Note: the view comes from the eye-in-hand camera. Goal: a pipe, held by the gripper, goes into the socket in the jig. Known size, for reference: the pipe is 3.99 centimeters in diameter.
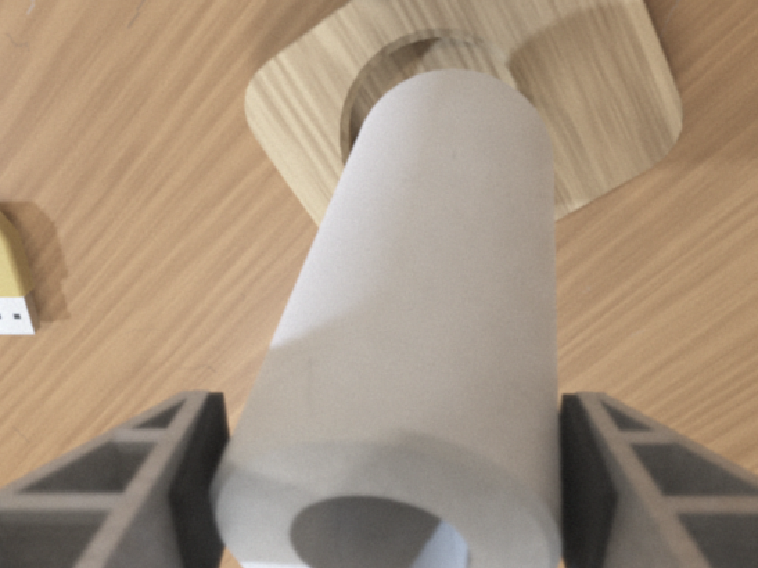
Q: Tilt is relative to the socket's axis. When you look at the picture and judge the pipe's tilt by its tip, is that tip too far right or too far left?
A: The tip is too far right.
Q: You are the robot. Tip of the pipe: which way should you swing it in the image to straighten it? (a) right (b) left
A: b
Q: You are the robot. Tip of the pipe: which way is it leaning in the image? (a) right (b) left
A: a
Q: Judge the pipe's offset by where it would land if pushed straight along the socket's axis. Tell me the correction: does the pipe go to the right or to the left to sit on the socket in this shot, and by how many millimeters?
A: To the left, 2 millimeters
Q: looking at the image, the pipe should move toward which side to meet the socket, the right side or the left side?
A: the left side
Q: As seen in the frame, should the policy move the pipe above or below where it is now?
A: Above
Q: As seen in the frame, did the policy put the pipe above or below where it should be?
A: Below
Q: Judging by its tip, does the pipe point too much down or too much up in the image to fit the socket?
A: up
